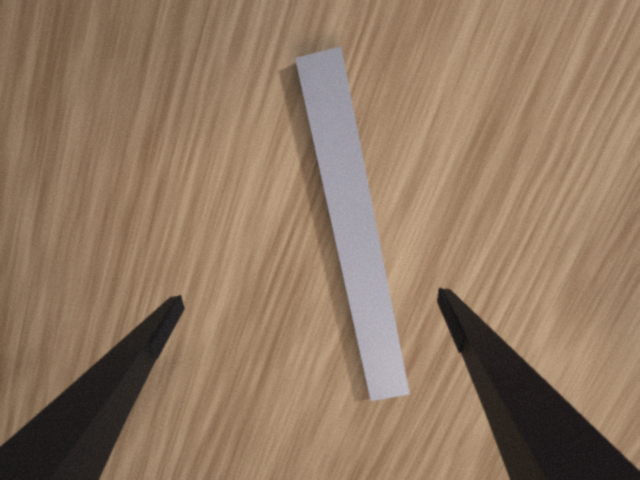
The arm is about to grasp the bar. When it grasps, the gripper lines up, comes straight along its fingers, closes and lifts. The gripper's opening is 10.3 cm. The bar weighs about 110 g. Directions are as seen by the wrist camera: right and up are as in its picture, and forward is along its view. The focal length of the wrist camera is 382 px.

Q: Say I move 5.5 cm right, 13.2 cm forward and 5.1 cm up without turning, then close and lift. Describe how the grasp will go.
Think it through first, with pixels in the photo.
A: Open fingertips: [318, 205] and [456, 200]
Their height above the table: 1.0 cm
Way in: clear.
The fingers overlap it by 0.4 cm from their tips.
Width at the pads: 3.2 cm
Once gripped, the pads press on it head-on.
Weight: about 110 g
Center of mass: [356, 239]
The pads can hold that.
Answer: It's held firmly, and lifts cleanly.
